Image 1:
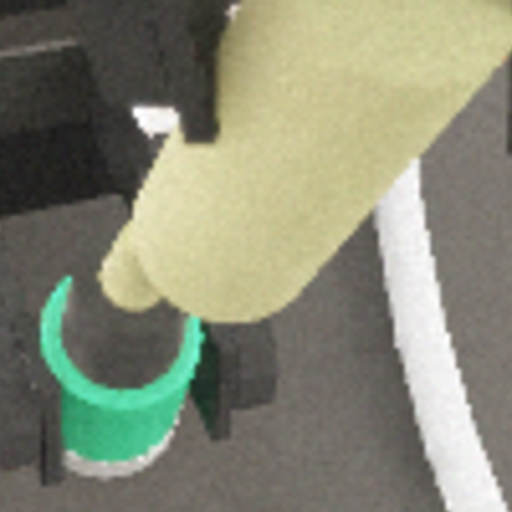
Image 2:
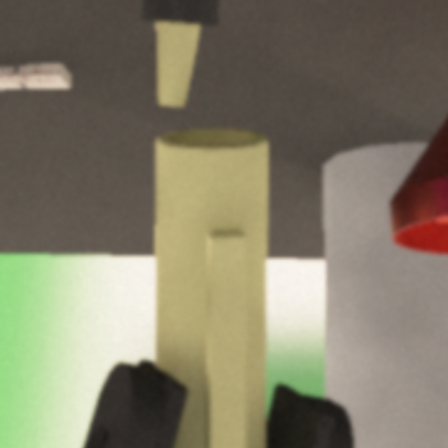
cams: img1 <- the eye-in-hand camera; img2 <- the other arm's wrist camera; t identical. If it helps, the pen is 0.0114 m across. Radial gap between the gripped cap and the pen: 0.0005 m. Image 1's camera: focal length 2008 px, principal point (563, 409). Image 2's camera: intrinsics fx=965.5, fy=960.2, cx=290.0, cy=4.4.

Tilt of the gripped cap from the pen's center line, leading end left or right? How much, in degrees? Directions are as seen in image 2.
left, 5°

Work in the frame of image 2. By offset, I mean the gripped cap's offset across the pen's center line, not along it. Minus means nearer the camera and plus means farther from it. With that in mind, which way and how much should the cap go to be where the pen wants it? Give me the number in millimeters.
-2.4 mm

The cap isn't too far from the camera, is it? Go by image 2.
Yes, it is.

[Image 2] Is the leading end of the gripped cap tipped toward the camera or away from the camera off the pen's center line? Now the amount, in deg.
toward, 3°

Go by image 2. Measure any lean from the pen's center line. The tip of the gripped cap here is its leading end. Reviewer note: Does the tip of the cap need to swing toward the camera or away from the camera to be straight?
The tip needs to swing 3° away from the camera.

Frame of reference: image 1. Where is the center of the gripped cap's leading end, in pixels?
(225, 234)

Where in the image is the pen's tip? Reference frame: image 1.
(143, 237)

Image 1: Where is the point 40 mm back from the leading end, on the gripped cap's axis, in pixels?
(356, 44)

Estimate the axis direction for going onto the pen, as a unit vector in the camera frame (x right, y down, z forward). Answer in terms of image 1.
[-0.27, 0.25, 0.93]

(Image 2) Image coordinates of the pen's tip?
(171, 104)

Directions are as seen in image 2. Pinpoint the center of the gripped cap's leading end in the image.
(212, 137)

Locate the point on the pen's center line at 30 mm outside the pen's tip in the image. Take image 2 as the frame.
(150, 335)

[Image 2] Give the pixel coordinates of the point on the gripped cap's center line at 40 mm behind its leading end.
(210, 431)

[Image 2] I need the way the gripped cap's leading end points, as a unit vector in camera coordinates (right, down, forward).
[0.01, -1.00, -0.04]

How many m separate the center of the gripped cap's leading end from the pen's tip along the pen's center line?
0.0041 m

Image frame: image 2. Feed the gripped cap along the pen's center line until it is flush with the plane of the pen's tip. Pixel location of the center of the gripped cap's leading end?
(215, 106)

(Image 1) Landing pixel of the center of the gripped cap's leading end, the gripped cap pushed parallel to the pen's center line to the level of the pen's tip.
(219, 251)
